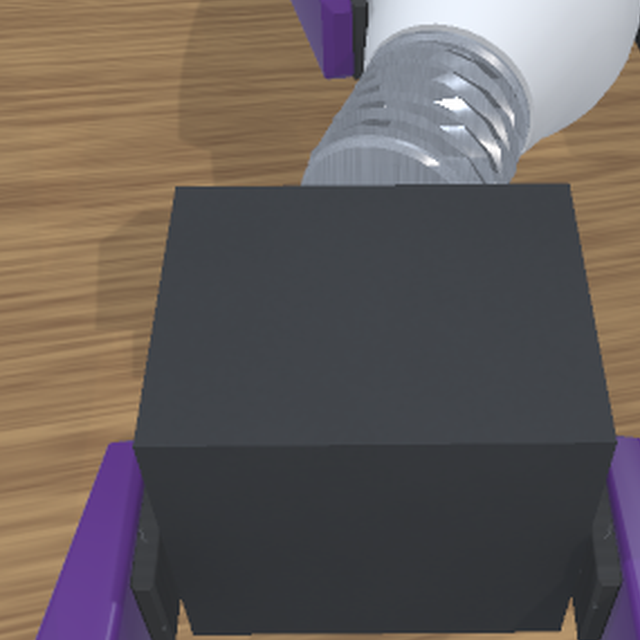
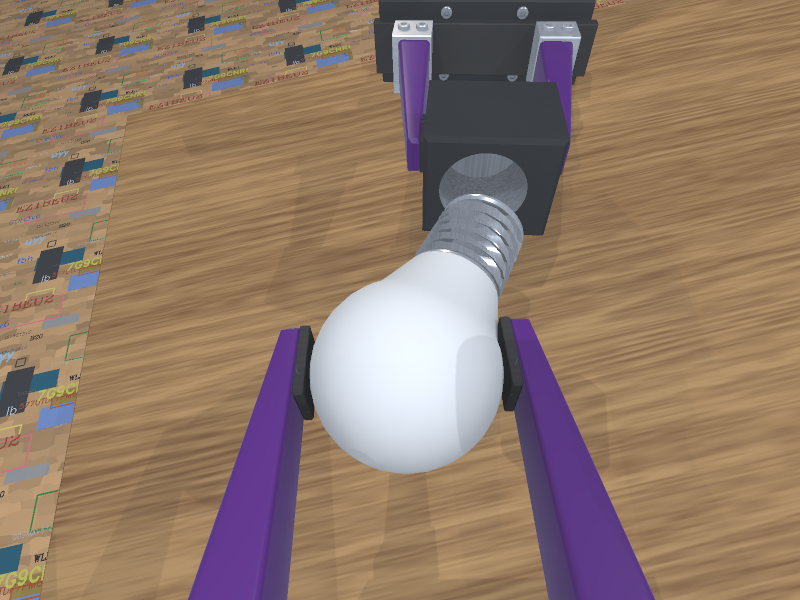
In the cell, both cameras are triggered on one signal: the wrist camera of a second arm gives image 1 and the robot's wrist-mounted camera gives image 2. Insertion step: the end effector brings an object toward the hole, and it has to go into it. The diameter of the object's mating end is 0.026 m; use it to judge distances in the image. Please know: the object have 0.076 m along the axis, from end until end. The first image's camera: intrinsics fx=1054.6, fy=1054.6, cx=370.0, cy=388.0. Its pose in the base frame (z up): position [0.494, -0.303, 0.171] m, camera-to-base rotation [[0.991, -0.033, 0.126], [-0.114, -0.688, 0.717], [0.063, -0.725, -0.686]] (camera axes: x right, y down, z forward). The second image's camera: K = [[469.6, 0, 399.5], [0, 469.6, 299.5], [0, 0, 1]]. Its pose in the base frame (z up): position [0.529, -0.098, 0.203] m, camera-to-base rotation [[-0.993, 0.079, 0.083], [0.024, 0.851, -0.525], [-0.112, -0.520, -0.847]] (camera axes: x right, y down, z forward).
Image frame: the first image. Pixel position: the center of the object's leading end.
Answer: (387, 221)
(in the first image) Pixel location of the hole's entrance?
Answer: (388, 294)
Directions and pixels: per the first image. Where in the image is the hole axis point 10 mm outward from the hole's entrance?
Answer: (387, 236)
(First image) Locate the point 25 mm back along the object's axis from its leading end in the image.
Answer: (444, 110)
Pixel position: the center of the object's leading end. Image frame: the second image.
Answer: (482, 227)
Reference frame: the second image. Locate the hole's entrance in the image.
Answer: (482, 191)
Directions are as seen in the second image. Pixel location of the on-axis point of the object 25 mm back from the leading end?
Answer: (452, 285)
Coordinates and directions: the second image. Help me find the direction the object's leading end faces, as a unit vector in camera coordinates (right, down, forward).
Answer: [0.43, -0.71, 0.56]
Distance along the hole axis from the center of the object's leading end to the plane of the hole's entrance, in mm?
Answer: 15 mm
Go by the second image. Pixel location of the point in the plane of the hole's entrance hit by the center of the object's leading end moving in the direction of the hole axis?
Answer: (481, 196)
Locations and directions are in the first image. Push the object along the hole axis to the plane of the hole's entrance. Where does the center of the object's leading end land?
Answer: (389, 305)
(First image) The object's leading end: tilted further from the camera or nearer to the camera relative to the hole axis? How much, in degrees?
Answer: 0.8 degrees nearer
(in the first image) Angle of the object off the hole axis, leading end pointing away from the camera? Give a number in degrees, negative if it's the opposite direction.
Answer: -0.8
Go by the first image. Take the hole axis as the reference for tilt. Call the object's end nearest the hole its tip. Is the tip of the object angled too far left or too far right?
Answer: Too far left
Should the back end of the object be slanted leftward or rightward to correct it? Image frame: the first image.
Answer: It should be slanted leftward.
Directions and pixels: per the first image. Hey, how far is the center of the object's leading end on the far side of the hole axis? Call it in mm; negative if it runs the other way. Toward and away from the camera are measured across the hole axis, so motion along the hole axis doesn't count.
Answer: 2
